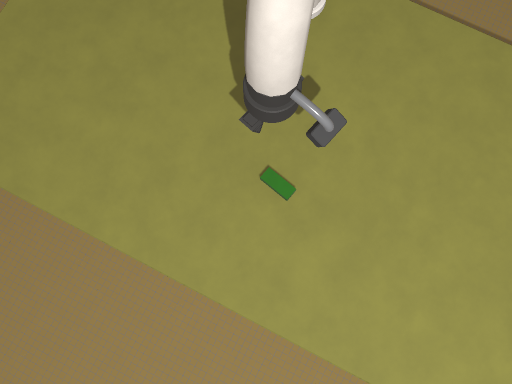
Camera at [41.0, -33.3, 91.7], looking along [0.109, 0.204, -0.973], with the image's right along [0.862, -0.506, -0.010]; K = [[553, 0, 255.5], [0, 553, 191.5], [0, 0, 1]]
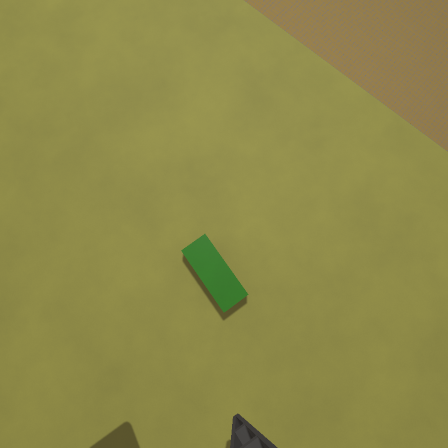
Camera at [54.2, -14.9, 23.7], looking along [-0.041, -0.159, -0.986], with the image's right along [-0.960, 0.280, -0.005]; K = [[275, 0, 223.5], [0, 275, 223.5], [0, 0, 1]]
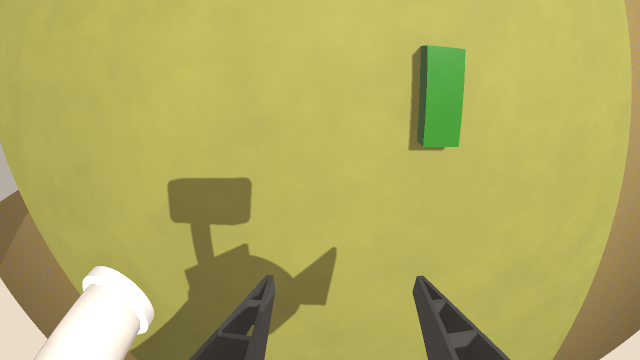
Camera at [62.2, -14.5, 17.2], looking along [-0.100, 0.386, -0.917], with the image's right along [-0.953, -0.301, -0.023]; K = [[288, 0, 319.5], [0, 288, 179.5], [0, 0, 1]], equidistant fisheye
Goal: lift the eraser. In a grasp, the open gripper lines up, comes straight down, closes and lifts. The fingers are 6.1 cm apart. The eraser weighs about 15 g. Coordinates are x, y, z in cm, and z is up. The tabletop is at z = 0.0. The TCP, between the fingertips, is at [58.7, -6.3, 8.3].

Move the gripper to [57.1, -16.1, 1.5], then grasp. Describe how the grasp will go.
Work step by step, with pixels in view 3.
Open fingertips: [370, 61] and [472, 73]
Their height above the table: 1.5 cm
Way in: clear.
Between the pads: nothing. They close 0.2 cm short of it.
Answer: The fingers miss it, and close on air.
